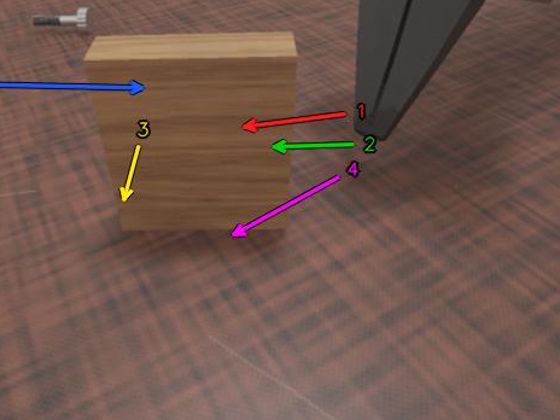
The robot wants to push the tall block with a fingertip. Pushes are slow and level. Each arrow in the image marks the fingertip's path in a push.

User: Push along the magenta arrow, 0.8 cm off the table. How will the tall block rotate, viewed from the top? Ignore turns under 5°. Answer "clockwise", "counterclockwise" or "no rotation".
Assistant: clockwise
